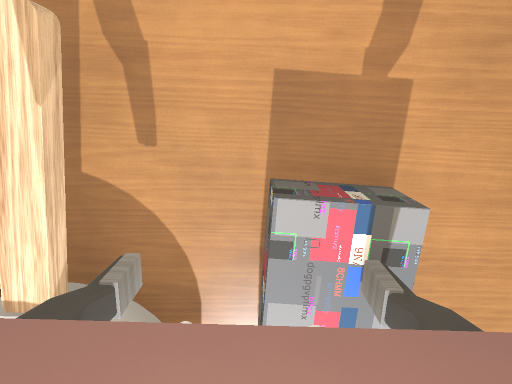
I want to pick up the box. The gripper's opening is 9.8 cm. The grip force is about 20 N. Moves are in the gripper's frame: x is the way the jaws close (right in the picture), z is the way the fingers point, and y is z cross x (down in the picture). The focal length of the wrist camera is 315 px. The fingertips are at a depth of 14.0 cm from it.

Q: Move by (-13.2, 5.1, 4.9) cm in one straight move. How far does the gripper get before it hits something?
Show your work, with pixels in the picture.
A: Path of the gripper's tip: (252, 272) to (42, 301)
Height above the table: 4.3 cm to -0.6 cm
After 0.7 cm, a finger hits the box at (361, 264).
Answer: About 0.7 cm
